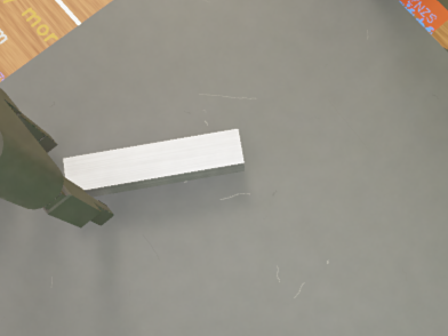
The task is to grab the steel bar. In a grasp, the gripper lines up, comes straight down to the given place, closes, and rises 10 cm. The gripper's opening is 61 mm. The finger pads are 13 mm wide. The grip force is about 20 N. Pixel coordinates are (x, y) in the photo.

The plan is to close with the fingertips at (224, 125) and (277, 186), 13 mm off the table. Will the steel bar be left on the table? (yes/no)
yes
